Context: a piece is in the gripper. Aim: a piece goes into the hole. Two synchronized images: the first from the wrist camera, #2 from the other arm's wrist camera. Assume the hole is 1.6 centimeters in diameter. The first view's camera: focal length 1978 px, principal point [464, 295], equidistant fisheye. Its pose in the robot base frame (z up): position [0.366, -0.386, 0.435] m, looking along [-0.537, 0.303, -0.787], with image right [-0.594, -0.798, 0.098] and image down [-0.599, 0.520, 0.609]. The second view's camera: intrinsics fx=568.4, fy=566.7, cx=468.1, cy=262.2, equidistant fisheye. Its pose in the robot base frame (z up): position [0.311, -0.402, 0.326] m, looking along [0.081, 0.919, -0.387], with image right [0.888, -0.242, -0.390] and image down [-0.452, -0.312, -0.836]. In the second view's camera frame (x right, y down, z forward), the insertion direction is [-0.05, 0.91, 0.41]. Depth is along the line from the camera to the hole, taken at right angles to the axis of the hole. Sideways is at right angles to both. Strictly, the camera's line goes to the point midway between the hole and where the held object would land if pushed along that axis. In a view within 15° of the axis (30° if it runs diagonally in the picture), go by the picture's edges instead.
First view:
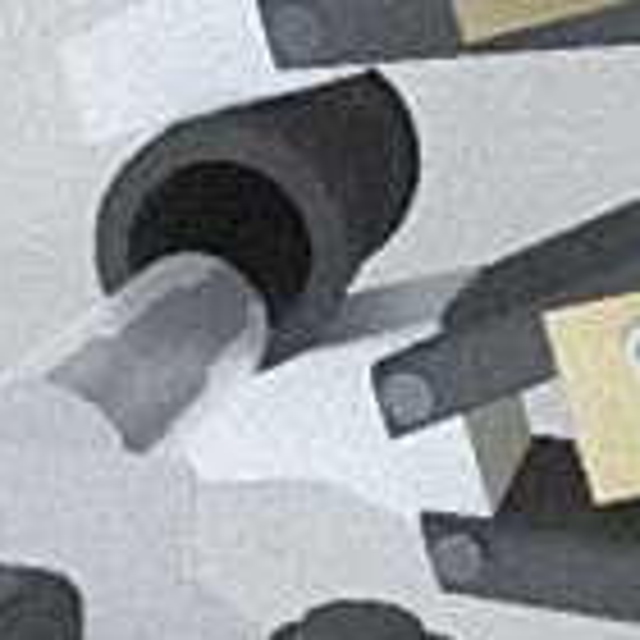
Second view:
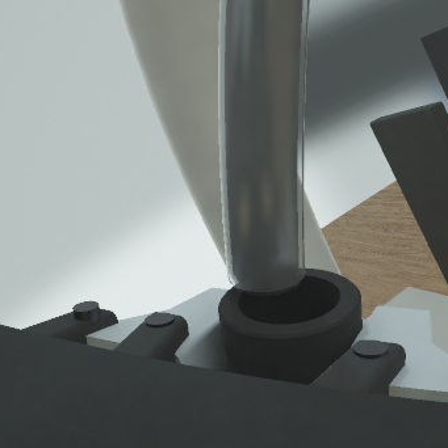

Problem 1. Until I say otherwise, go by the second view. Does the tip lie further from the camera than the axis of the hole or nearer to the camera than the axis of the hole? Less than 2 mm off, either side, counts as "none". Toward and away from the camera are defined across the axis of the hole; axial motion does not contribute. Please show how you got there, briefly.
The second view: tip at [266, 278], hole at [289, 297]
The first view: tip at [196, 324], hole at [219, 252]
Let g be the gap along the axis, d the offset away from the second view's camera, and s the offset to the right in the second view
s ≈ -3.2 mm
In the second view it looks 3.3 mm out along the axis: 0.89 g + 0.46 d + 0.01 s = 3.3
In the first view it looks 5.9 mm out along the axis: 0.3 g + 0.95 d - 0.1 s = 5.9
Solving: g = 0.8 mm, d = 5.6 mm
Final answer: Further
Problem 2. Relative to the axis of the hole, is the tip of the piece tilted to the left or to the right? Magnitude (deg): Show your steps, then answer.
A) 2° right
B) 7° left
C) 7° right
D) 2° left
Tip at [266, 278]
30 mm back along its center line: [261, 89]
If it were straight, that would be at [252, 89]
The difference has a component of 9.2 px to the right
At about 6.93 px/mm, that's 9.2 / 6.93 = 1.3 mm
Its rear end leans asin(1.3 / 30) = 2° that way, so its tip points to the left
Final answer: D
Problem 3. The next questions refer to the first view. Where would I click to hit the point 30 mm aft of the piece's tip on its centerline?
[103, 412]
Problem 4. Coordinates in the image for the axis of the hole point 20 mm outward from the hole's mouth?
[166, 311]
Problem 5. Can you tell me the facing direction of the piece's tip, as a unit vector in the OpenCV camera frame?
[0.09, -0.19, 0.98]
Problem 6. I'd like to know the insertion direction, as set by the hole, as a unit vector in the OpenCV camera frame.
[0.08, -0.24, 0.97]
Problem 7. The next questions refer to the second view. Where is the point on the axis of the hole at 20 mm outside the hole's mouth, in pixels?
[278, 170]
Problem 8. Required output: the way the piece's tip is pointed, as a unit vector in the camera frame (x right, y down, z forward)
[-0.10, 0.90, 0.42]
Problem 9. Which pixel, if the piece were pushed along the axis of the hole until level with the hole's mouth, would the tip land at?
[267, 284]
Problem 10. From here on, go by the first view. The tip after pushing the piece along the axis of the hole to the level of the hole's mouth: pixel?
[198, 322]
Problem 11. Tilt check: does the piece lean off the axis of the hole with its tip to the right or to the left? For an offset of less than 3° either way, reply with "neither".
neither
